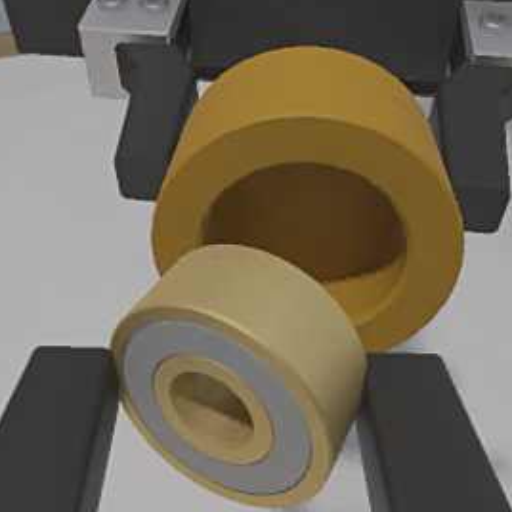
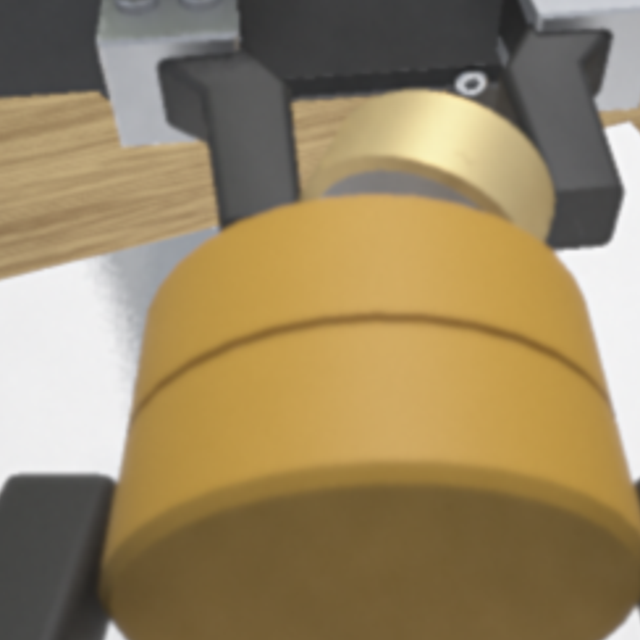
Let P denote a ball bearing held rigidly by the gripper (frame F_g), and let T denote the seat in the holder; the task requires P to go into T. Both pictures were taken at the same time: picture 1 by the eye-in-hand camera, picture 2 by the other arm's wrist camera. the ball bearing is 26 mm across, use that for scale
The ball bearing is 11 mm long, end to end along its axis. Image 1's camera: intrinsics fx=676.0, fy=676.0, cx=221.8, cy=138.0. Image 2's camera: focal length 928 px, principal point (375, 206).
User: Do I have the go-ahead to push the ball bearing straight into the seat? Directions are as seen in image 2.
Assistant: Not yet. Swing the ball bearing's rear end 22 degrees left, pivoting on its leading end. Shift the ball bearing 4.8 mm left and 2.5 mm closer to the camera. Then push it straight in.
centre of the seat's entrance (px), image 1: (303, 254)
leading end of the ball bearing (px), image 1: (256, 342)
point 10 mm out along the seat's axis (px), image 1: (302, 306)
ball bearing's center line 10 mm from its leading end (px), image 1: (214, 404)
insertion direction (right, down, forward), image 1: [0.12, -0.46, 0.88]
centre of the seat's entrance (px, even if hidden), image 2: (368, 350)
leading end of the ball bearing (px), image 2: (410, 251)
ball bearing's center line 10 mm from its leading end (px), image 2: (437, 189)
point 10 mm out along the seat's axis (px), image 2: (364, 268)
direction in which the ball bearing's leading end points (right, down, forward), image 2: [-0.33, 0.66, -0.67]
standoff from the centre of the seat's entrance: 14.2 mm
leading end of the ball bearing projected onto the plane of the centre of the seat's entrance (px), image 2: (420, 363)
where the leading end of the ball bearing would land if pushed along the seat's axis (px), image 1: (264, 265)
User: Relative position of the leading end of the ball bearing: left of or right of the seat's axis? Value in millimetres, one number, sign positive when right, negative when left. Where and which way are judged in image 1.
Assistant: -4.9
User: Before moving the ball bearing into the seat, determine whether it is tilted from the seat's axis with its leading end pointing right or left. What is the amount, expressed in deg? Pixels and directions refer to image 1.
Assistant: 22 degrees right
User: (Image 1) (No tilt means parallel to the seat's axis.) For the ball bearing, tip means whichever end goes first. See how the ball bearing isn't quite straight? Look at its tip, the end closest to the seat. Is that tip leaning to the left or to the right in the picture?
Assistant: Right
